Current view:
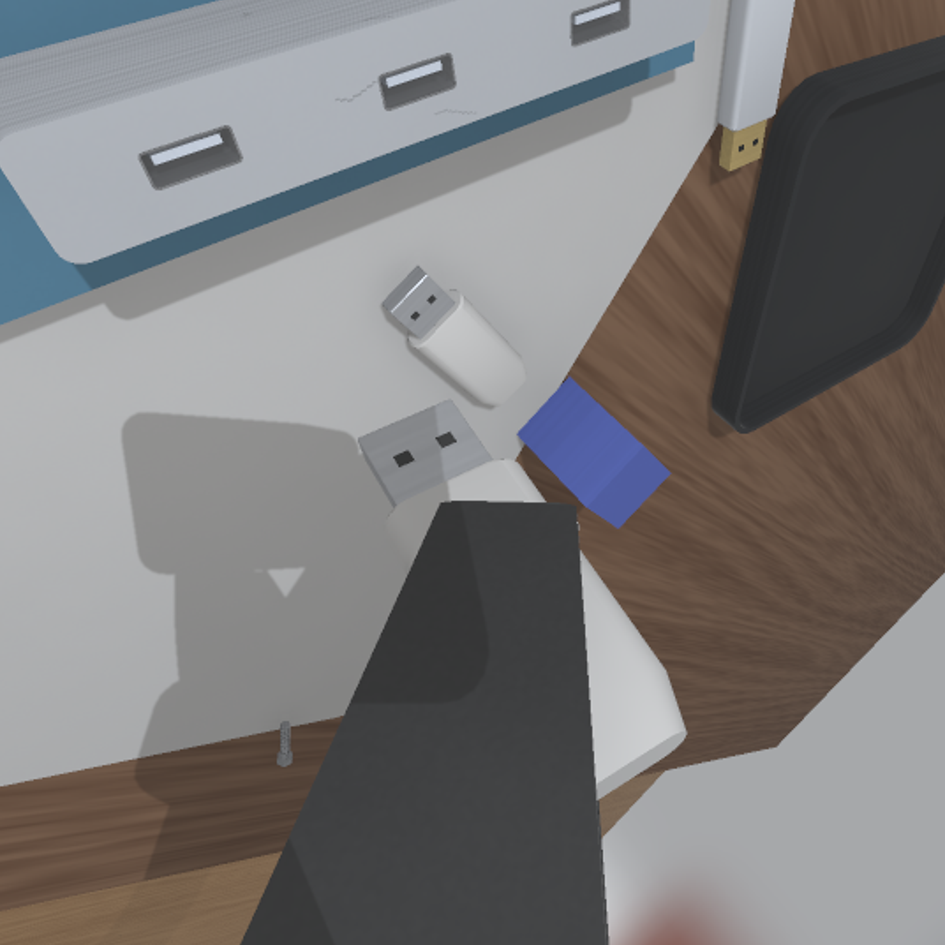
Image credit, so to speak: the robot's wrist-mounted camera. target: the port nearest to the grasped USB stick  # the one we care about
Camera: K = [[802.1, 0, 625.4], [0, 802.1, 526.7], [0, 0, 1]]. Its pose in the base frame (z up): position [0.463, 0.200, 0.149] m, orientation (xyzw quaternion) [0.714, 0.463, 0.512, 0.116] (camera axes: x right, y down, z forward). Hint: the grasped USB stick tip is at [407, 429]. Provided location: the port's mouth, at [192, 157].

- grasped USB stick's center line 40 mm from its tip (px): [579, 698]
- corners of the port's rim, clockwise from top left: [139, 155], [228, 126], [241, 159], [156, 189]
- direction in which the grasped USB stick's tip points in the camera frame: [-0.54, -0.72, 0.44]
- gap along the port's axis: 53.0 mm
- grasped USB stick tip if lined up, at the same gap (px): [377, 368]
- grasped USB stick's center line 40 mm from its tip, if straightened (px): [612, 667]
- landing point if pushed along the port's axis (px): [230, 222]
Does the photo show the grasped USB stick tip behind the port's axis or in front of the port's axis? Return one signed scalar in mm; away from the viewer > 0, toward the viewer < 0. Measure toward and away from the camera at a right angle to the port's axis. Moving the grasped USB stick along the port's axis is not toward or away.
10.4
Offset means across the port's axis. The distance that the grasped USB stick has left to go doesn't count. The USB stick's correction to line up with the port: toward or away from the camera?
Toward
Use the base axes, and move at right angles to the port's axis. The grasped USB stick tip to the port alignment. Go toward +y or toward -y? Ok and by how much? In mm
-y, 0.4 mm
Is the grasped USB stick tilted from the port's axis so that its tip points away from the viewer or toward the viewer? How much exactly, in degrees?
toward, 1.2 degrees
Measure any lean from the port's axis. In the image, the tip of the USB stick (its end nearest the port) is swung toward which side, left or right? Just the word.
right
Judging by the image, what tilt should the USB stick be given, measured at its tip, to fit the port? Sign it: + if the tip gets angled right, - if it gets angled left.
-6.3°
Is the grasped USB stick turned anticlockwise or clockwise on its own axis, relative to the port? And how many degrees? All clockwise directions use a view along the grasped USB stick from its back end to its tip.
anticlockwise, 0.5 degrees
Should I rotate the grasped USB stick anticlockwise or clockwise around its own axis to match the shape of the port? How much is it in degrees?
clockwise, 0.5 degrees
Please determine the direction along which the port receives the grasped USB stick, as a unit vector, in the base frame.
[0.00, 0.00, -1.00]
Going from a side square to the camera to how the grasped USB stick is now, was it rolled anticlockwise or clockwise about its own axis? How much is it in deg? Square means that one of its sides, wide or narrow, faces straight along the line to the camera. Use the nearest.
clockwise, 10.6 degrees
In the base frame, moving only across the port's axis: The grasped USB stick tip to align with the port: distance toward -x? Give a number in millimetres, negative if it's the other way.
10.6
